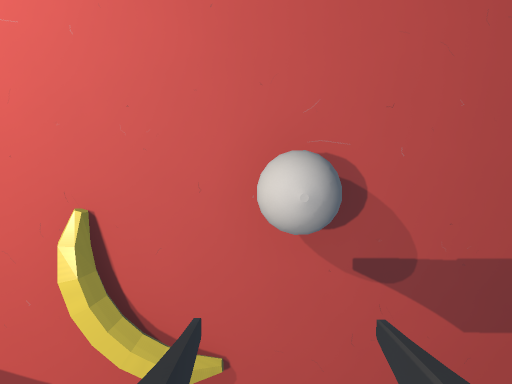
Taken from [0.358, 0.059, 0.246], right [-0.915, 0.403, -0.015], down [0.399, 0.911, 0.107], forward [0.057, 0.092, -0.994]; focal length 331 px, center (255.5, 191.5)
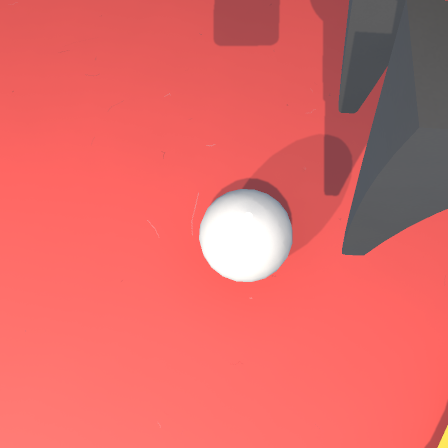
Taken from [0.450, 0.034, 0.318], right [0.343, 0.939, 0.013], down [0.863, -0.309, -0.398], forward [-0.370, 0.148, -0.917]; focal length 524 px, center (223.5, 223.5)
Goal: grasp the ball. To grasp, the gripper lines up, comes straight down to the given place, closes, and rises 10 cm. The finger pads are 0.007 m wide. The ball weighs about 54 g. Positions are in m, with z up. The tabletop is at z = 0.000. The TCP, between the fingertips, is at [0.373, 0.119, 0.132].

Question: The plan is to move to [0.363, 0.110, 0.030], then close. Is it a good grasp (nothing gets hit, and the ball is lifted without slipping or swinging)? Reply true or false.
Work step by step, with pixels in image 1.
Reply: Open fingertips: [237, 230] and [332, 230]
Their height above the table: 0.030 m
Way in: clear.
The fingers overlap it by 0.016 m from their tips.
They only catch its edge, so the first finger pushes it aside.
Answer: false
